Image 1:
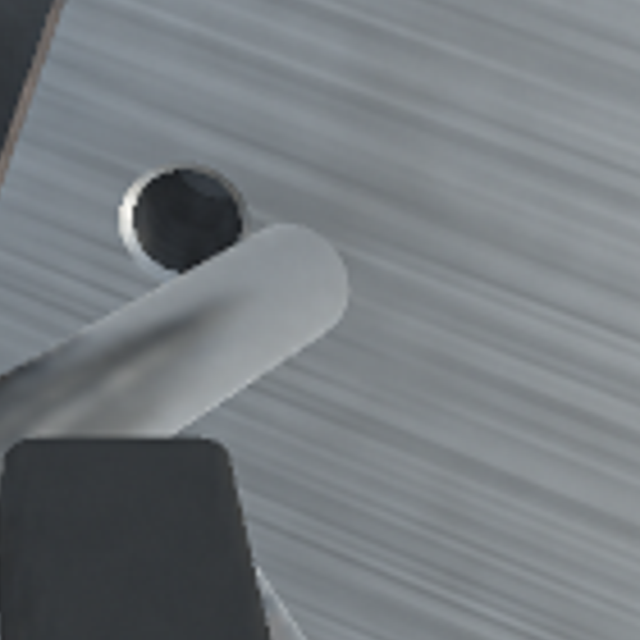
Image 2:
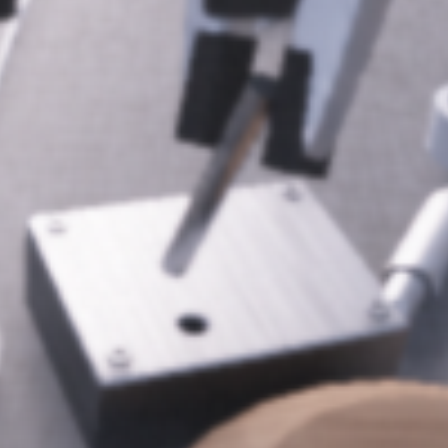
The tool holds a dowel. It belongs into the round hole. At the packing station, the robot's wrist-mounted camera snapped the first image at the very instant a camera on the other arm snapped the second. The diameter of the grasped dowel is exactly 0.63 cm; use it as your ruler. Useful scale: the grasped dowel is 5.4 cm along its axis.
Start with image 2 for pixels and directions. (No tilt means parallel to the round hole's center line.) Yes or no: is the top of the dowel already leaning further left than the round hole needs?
no
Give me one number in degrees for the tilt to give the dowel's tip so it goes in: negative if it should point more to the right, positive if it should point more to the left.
-13.5°
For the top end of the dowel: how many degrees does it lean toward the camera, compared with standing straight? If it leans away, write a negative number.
+14.5°
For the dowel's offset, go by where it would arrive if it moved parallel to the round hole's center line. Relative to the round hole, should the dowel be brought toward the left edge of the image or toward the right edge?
It should be brought toward the right edge.
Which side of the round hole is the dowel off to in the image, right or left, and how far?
Left, 5.3 mm
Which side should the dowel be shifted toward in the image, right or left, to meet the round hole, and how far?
Right, 5.3 mm
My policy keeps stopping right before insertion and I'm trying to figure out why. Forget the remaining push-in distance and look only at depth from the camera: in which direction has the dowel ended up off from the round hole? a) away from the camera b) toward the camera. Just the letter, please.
a
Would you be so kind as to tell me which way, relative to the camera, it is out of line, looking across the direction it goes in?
Away from the camera
